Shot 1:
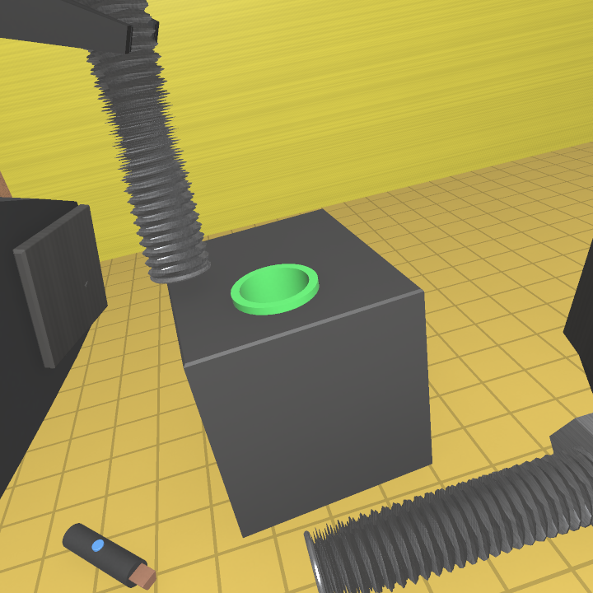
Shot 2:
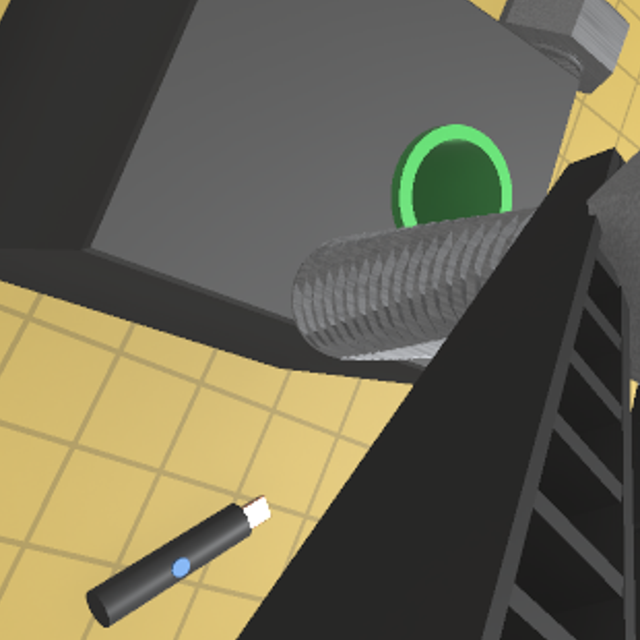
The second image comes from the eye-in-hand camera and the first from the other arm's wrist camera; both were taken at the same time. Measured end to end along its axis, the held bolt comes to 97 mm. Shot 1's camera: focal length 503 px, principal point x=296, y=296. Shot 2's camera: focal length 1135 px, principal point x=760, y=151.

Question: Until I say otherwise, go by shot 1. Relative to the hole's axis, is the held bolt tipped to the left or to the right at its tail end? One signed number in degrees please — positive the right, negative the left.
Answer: 1.7
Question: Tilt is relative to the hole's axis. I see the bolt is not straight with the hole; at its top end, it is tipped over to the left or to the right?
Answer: It is tipped to the right.
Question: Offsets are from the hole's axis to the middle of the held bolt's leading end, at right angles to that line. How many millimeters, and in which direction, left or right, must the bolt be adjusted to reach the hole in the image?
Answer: 26.4 mm, right
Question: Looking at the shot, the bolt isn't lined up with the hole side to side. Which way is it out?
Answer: Left
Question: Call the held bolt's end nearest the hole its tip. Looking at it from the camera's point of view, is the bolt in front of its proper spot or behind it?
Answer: behind
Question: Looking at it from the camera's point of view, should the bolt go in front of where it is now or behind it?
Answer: front
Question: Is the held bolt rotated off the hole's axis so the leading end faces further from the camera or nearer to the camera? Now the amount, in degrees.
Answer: 8.4 deg nearer
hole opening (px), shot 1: x=274, y=284
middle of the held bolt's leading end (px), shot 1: x=181, y=273
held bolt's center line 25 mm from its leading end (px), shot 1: x=160, y=194
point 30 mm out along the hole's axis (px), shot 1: x=253, y=187
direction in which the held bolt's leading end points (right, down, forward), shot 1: [0.17, 0.92, 0.35]
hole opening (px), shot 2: x=458, y=196
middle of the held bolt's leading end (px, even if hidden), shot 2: x=346, y=298
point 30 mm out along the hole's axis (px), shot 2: x=579, y=194
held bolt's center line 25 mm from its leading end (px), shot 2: x=433, y=290
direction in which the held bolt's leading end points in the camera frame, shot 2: [-0.75, 0.13, 0.65]
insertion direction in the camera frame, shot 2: [-0.83, 0.04, 0.56]
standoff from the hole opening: 3.7 mm
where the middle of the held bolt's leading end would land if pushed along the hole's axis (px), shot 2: x=332, y=297
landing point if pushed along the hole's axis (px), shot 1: x=184, y=283
